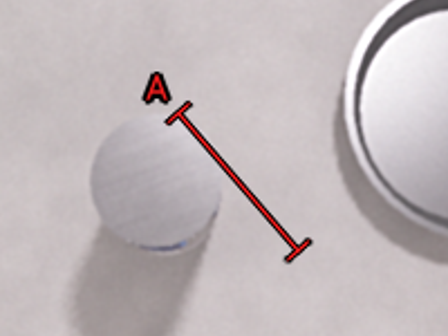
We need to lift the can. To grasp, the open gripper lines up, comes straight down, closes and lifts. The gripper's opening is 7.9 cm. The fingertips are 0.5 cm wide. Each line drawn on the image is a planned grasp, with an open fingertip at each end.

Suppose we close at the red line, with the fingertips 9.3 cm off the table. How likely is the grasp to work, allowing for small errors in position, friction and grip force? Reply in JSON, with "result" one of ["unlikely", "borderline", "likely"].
{"result": "unlikely"}
